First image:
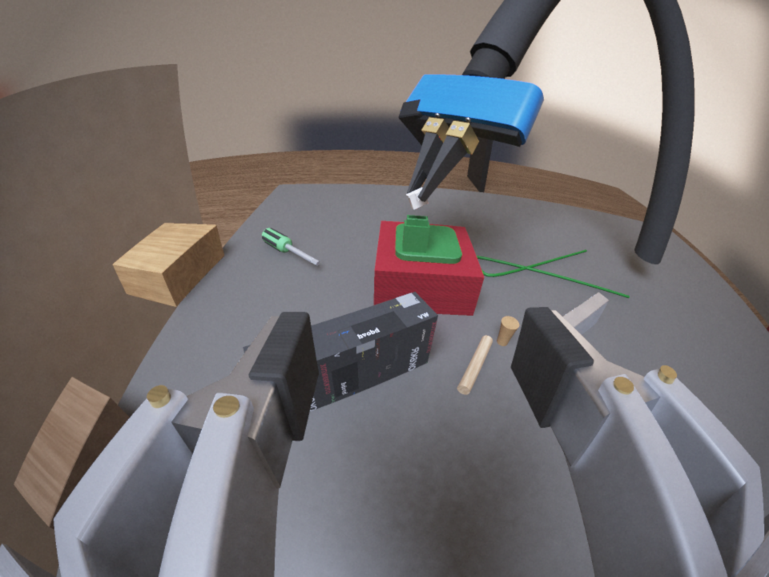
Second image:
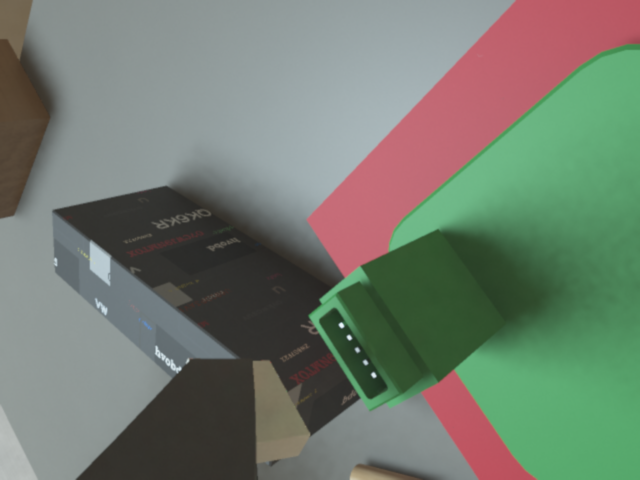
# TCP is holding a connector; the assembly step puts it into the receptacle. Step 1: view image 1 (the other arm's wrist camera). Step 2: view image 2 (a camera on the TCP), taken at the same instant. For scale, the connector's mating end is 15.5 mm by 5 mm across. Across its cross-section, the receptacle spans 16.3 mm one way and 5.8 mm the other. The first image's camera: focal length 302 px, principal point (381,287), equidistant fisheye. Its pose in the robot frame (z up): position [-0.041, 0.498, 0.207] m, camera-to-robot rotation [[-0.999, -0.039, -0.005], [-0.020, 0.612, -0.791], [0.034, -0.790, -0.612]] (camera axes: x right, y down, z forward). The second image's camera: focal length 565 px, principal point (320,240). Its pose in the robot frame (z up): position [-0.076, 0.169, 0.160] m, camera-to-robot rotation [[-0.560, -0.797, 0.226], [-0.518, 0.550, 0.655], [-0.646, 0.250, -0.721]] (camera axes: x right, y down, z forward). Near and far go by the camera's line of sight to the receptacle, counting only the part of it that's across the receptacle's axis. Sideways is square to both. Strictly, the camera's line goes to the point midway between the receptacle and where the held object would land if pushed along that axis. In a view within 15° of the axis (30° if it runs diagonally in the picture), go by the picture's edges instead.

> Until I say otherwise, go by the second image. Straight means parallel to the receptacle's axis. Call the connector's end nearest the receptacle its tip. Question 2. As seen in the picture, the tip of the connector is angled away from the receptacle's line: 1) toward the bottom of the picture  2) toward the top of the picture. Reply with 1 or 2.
1
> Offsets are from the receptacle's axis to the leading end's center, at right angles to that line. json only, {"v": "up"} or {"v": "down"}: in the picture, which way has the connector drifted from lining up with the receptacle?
{"v": "down"}
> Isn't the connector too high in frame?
No
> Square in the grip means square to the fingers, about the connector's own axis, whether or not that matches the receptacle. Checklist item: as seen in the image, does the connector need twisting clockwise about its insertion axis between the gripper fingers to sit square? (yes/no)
No
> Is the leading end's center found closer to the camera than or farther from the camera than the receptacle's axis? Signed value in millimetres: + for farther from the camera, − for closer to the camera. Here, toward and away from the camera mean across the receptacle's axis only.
5.1
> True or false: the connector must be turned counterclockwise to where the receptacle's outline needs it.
False
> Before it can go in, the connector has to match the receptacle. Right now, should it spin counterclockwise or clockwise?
clockwise
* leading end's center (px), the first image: (420,205)
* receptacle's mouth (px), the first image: (417,217)
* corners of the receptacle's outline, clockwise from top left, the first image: (408,215), (425,216), (426,219), (408,218)
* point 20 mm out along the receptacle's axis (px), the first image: (419,197)
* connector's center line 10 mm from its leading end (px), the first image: (417,195)
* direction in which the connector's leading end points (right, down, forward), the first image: [0.34, 0.77, 0.55]
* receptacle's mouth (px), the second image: (352,353)
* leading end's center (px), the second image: (283,405)
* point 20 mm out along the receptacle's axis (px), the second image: (268,408)
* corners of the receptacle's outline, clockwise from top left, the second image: (317,320), (335,305), (389,389), (368,400)
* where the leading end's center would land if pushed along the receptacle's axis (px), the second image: (338,369)
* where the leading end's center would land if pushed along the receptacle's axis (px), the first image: (418,219)
